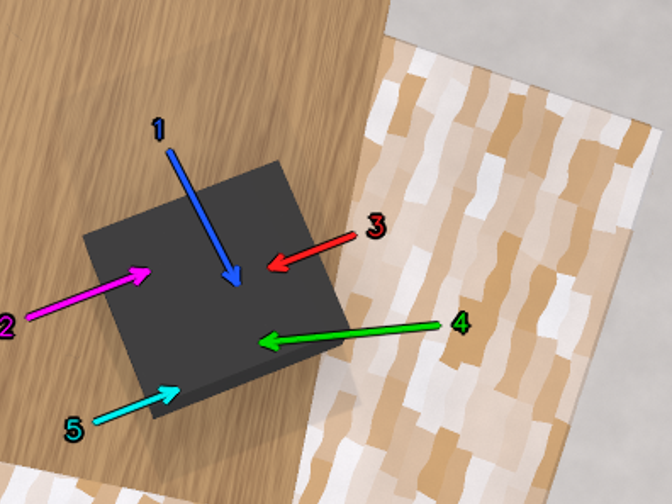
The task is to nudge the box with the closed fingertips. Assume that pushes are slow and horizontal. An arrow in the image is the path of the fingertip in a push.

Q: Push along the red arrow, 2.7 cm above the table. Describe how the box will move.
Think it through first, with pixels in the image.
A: The push goes from [353, 235] to [270, 267].
In the image, it goes mostly left.
The center of mass is at [215, 291].
The push's line passes through the center of mass.
Pushing left, through the center of mass, slides it with almost no turn.
Answer: It slides along with almost no turn.
